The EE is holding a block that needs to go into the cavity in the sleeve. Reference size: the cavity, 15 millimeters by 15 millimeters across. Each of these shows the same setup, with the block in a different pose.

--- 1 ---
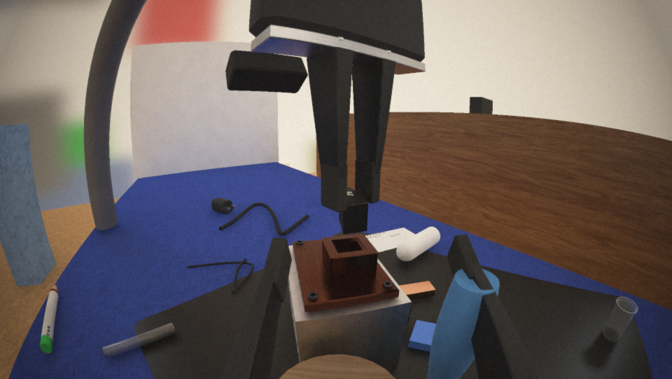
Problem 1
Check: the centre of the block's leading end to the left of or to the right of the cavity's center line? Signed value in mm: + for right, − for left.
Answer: 2.1
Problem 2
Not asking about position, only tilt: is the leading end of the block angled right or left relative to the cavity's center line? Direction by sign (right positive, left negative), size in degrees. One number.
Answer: 1
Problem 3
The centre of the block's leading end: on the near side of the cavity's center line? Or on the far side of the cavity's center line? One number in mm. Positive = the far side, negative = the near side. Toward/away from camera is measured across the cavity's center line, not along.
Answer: 1.2
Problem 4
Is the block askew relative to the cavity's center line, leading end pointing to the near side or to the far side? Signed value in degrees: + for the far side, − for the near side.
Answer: 17
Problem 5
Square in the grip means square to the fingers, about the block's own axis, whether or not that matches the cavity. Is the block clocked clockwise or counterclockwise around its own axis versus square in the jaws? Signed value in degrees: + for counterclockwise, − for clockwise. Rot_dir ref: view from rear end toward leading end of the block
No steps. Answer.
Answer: -26
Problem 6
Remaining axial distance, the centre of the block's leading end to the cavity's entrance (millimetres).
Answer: 12.3 mm

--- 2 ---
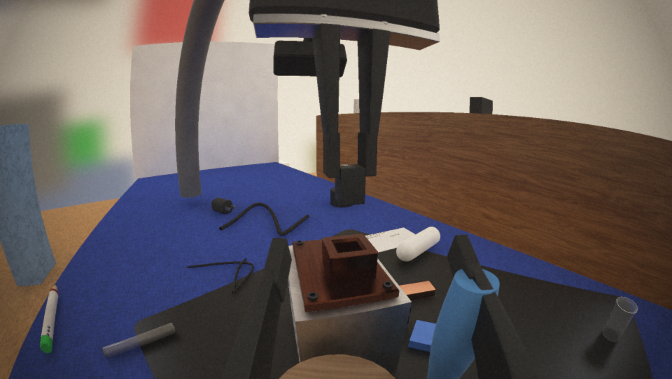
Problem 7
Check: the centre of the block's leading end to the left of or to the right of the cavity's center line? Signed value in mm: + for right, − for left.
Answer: 0.0
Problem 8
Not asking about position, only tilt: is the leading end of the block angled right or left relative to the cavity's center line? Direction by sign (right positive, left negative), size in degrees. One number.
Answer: 0
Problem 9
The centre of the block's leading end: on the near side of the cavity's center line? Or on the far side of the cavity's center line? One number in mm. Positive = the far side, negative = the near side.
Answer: 0.0
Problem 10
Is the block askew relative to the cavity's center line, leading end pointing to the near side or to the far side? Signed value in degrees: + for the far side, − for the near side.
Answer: 0
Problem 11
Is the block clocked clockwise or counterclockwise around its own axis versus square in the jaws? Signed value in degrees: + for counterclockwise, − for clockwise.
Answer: 0
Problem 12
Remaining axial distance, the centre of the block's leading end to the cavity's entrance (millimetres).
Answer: 28.1 mm
